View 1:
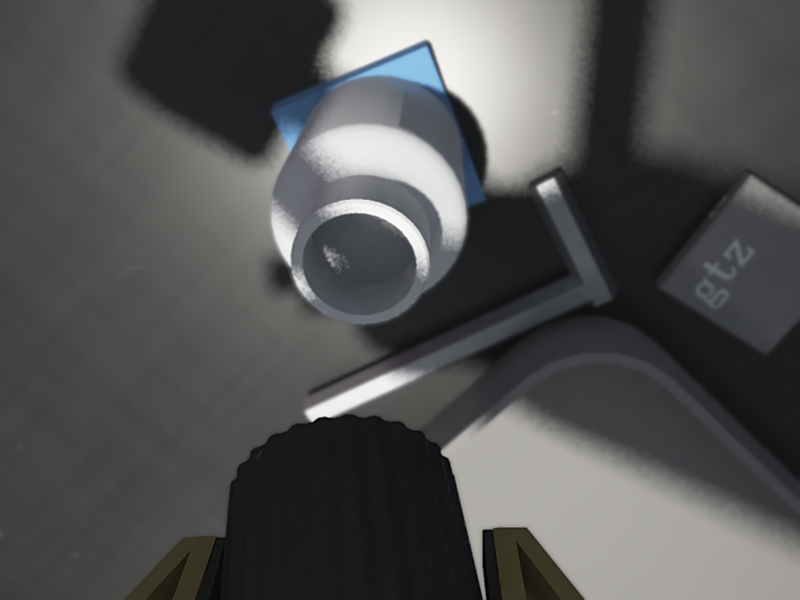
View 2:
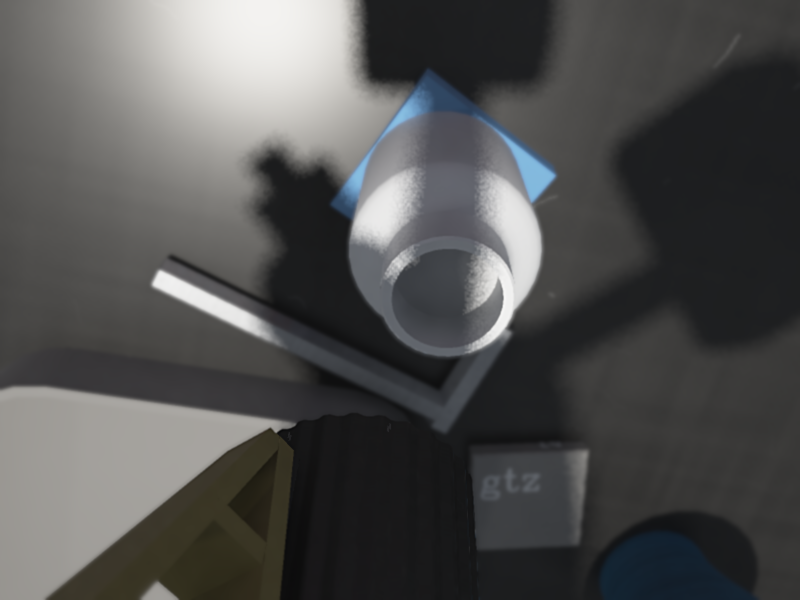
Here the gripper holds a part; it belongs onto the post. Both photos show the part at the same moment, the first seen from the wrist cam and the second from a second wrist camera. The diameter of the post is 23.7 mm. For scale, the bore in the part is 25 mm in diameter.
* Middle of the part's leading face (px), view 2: (359, 491)
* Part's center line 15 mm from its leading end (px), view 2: (350, 595)
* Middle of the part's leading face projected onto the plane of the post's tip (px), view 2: (376, 341)
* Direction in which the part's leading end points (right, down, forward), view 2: [0.03, -0.62, 0.78]
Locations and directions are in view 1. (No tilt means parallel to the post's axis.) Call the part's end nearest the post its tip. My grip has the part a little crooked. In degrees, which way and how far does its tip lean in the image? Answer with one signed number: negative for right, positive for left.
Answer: 10°
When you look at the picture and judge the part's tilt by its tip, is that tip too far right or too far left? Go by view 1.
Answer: The tip is too far left.
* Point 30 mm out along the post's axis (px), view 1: (339, 366)
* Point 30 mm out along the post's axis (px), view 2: (453, 401)
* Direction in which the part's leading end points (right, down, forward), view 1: [-0.12, -0.56, 0.82]
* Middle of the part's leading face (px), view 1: (343, 497)
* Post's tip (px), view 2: (447, 300)
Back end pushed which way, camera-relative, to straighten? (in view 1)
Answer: Toward the camera.
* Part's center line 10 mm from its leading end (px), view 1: (348, 560)
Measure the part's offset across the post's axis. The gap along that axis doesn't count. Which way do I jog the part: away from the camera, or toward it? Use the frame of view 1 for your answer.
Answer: toward
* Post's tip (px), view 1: (359, 265)
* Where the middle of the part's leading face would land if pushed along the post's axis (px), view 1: (367, 341)
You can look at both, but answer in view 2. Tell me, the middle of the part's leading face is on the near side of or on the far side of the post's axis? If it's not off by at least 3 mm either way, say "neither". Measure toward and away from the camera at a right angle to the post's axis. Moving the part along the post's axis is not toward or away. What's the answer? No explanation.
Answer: Far side
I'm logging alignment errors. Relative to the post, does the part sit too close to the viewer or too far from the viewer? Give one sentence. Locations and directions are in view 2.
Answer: It sits too far from the viewer.
